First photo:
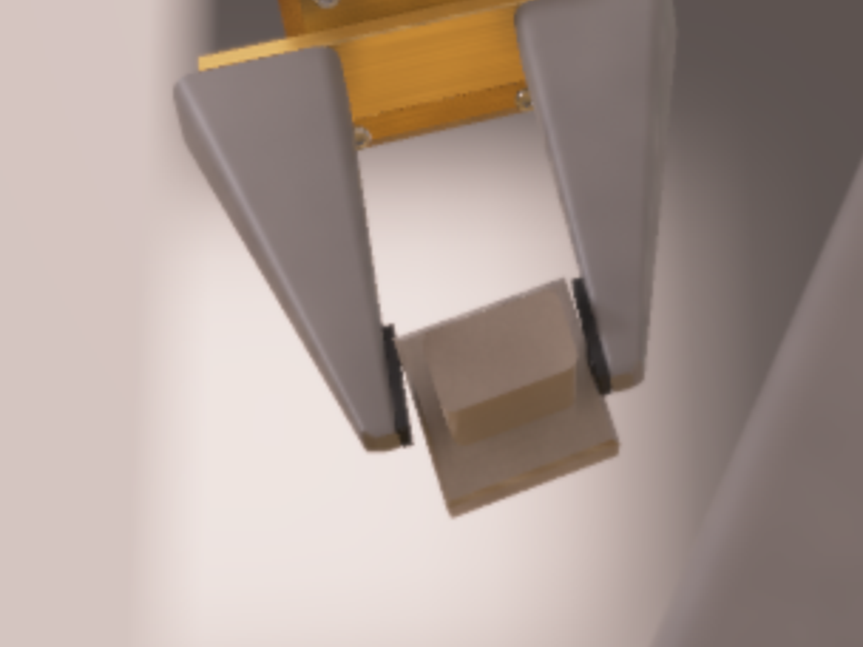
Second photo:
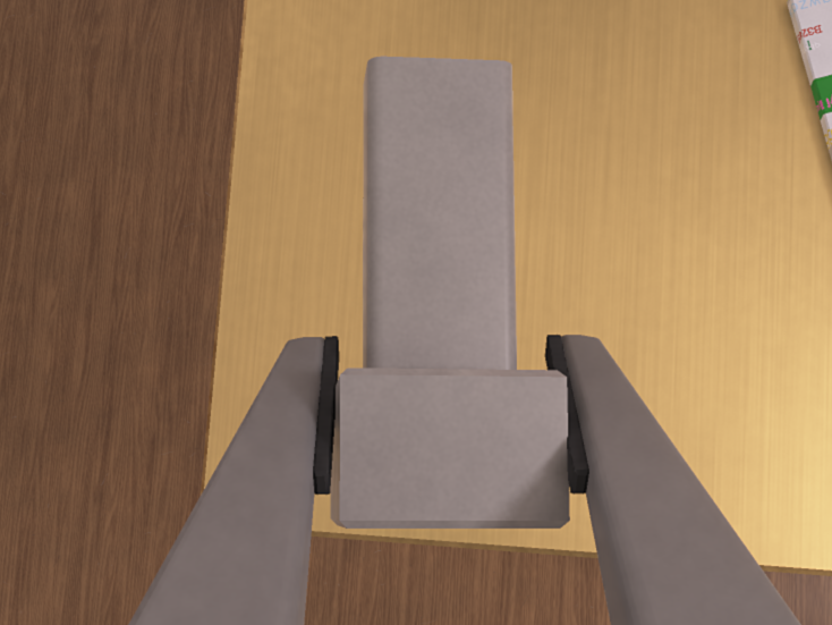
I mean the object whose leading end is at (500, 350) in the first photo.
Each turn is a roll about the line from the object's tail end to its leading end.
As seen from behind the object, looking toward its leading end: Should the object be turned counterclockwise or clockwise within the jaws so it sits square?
counterclockwise

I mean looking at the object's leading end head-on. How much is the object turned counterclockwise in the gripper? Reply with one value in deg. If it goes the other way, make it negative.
6.1

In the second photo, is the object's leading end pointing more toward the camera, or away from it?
away

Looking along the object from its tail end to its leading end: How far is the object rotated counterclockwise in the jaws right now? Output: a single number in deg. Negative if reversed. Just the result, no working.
-6.1
